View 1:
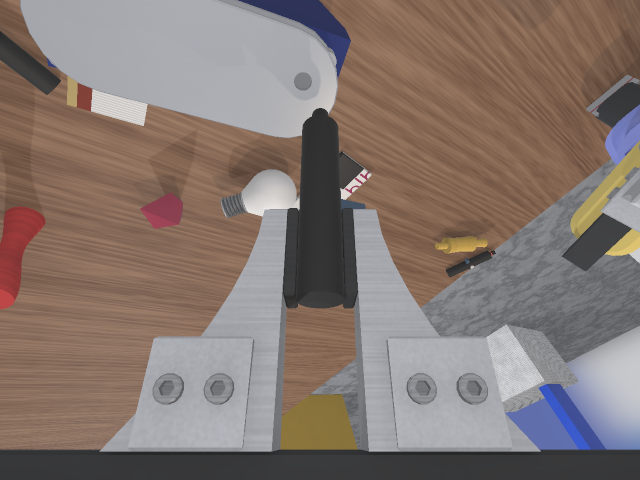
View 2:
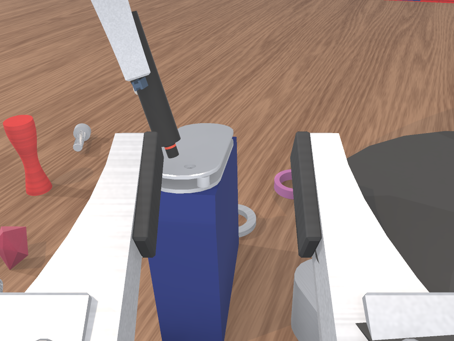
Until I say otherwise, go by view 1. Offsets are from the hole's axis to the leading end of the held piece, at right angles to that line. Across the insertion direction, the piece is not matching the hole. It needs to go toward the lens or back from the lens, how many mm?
Toward the lens, 7.0 mm.

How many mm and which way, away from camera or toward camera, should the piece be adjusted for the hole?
7.0 mm toward the camera.

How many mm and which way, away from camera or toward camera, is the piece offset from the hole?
7.0 mm away from the camera.

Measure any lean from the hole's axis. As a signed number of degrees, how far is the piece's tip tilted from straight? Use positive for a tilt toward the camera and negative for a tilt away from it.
+15.0°

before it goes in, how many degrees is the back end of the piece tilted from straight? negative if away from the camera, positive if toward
-15.0°

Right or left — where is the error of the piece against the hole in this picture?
Right

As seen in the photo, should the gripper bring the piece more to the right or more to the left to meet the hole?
It should bring it more to the left.

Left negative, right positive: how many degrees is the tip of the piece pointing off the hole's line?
6.0°

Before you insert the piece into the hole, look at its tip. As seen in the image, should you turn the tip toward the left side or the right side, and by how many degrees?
The left side, 6.0 degrees
